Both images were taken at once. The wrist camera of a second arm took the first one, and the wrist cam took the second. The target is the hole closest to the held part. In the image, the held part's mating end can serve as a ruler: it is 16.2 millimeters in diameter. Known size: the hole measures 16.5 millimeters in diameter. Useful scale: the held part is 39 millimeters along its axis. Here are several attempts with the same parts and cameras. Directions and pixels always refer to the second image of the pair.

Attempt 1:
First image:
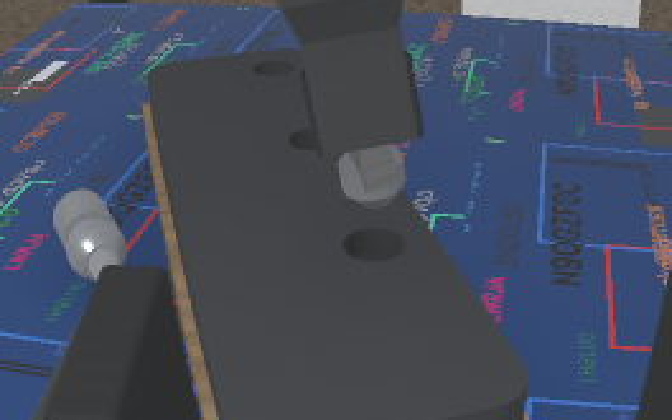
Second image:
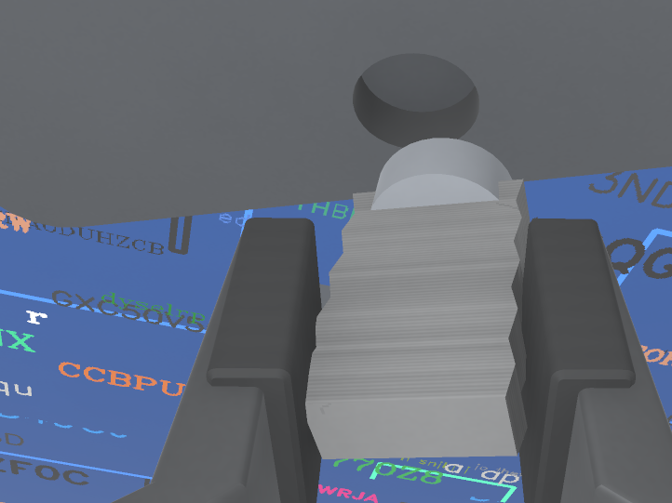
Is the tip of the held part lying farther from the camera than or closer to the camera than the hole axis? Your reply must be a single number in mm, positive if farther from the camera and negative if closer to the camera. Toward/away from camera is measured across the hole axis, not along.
1.2
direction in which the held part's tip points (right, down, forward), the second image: [0.12, -0.59, 0.80]
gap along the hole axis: 9.9 mm

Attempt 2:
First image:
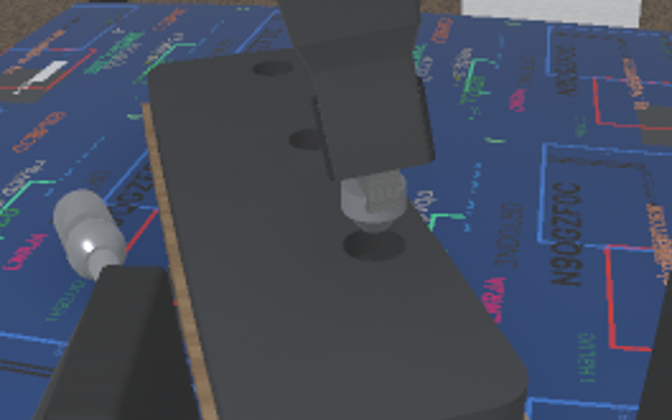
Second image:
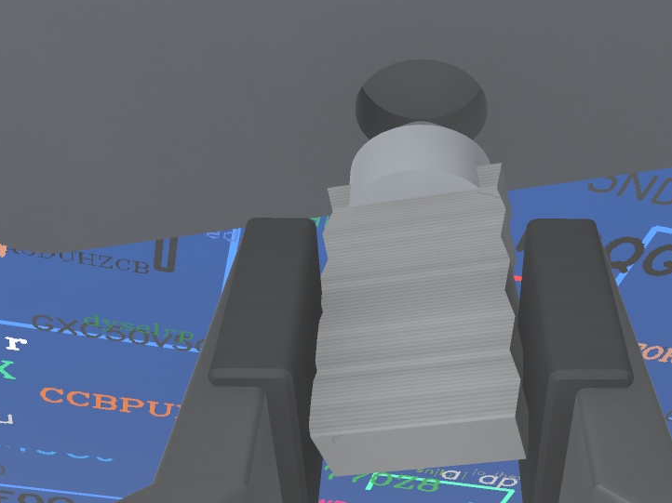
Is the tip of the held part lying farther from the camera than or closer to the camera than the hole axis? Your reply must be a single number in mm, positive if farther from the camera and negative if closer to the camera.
0.0
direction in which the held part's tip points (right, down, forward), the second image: [0.00, -0.71, 0.70]
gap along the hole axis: 5.5 mm
